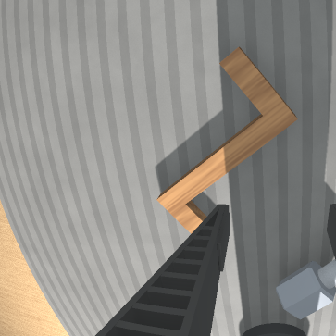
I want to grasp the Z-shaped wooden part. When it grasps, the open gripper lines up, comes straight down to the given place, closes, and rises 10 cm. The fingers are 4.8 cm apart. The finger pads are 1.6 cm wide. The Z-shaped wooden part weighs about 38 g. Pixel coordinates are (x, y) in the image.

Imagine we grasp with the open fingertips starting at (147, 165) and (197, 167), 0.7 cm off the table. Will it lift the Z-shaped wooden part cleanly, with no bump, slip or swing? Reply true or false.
false
